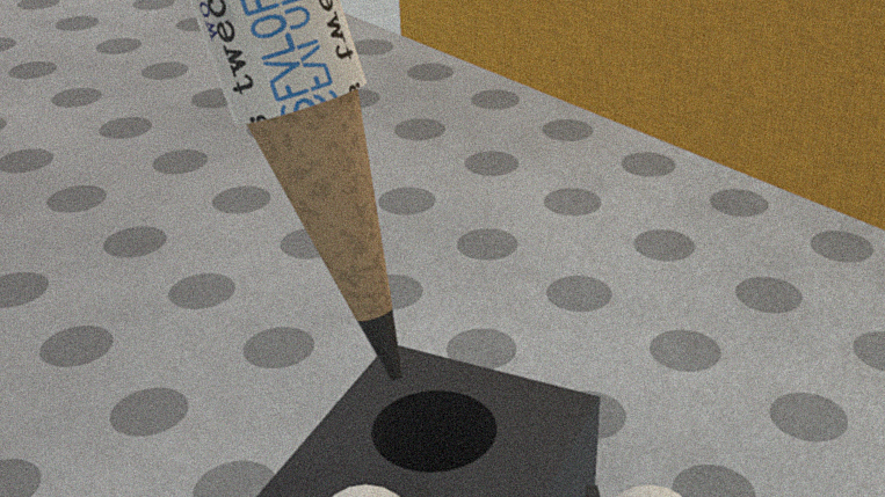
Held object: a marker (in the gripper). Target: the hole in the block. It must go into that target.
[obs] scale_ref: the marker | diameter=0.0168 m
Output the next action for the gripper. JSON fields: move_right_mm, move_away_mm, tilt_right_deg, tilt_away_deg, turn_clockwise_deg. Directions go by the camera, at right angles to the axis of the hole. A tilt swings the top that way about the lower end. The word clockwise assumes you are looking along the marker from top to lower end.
{"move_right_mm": 4.7, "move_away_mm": -0.4, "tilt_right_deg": 15, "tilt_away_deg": -17, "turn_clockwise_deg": 0}
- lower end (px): (396, 377)
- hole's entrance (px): (434, 429)
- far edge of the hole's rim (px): (431, 390)
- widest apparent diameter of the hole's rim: 126 px
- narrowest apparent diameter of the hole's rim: 81 px
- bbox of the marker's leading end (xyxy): [390, 374, 402, 380]
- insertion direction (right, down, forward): [0.00, 0.84, 0.55]
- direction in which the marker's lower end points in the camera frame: [0.28, 0.91, 0.29]
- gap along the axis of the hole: 9.1 mm
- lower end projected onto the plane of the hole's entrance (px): (400, 430)
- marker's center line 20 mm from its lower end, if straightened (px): (387, 248)
